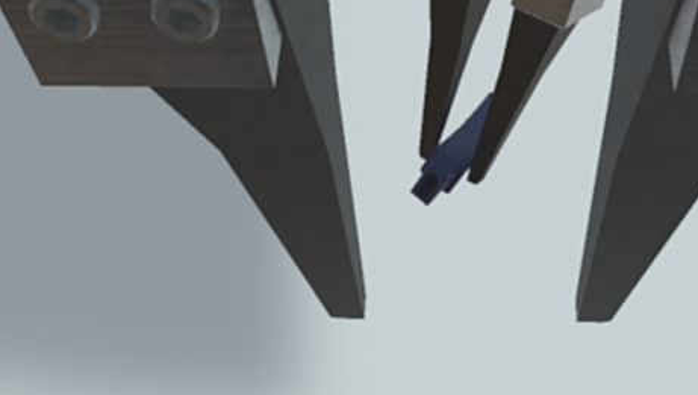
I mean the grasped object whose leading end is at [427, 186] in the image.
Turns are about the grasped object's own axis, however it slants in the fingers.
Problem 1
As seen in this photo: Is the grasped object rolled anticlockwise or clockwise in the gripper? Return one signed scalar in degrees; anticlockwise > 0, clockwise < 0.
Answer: -19

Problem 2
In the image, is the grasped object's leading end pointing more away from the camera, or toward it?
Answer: toward
